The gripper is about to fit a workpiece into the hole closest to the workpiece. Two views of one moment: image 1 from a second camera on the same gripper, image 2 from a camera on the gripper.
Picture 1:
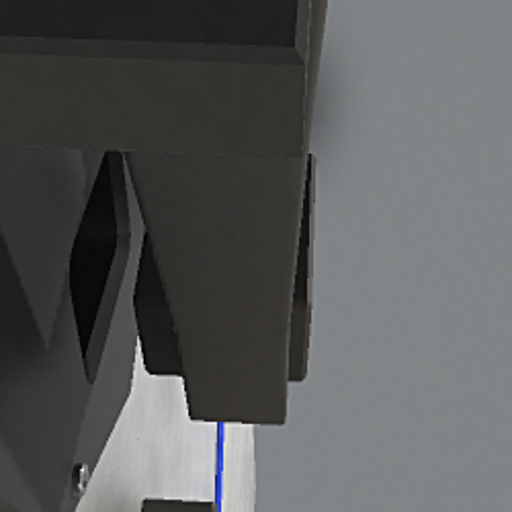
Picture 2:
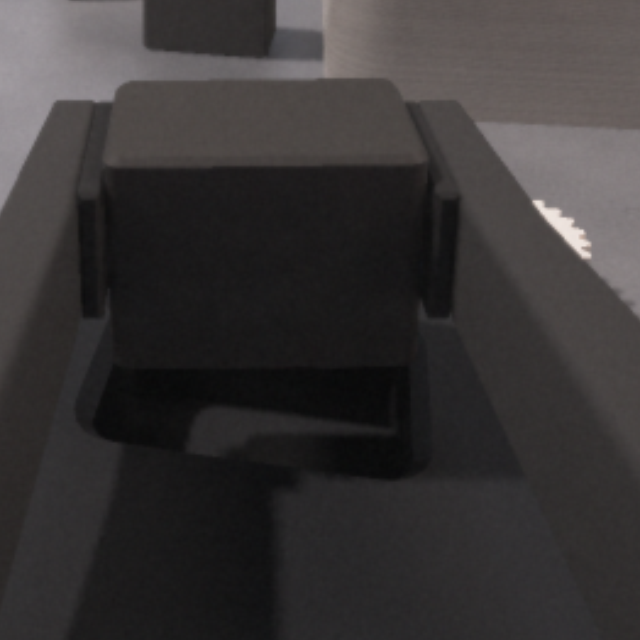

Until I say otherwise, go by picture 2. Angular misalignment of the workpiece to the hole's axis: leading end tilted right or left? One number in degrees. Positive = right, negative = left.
0.8
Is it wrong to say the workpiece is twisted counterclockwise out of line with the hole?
No
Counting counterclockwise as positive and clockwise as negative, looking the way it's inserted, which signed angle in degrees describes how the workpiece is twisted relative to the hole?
10.1°
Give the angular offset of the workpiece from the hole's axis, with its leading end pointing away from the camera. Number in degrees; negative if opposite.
-0.5
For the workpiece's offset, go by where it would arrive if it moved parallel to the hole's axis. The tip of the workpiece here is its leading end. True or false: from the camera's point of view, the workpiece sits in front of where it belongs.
False
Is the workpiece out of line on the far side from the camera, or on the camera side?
On the far side from the camera, 0.9 mm.
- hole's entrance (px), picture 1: (104, 252)
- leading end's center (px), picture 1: (152, 259)
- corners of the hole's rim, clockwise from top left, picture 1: (116, 132), (129, 241), (91, 381), (70, 268)
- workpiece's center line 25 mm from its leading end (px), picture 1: (310, 266)
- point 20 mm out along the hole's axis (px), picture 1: (231, 258)
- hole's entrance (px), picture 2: (257, 372)
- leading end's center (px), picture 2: (259, 313)
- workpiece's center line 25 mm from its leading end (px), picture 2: (260, 115)
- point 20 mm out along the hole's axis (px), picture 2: (260, 222)
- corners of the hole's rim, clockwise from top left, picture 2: (132, 296), (409, 328), (415, 469), (85, 423)
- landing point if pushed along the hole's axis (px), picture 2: (258, 367)
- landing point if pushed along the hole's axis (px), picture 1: (105, 257)
